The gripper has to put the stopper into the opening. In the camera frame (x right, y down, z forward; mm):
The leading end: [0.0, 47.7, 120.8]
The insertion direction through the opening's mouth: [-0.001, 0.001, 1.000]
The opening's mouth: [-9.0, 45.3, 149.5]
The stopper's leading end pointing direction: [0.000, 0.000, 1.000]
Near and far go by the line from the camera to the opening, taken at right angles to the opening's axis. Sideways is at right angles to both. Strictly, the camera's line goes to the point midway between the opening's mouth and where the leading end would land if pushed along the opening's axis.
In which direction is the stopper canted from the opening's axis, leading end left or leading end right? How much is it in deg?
right, 0.1 degrees
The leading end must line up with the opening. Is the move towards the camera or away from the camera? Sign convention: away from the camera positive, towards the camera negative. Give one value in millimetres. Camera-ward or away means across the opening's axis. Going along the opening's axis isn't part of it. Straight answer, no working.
-2
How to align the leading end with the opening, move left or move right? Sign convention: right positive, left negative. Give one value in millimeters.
-9
